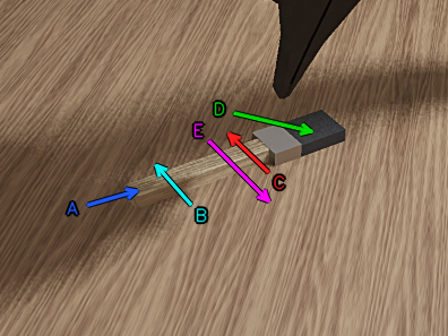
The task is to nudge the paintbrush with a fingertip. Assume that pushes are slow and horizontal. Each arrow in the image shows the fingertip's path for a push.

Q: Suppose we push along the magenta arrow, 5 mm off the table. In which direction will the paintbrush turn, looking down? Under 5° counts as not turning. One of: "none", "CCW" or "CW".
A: CCW
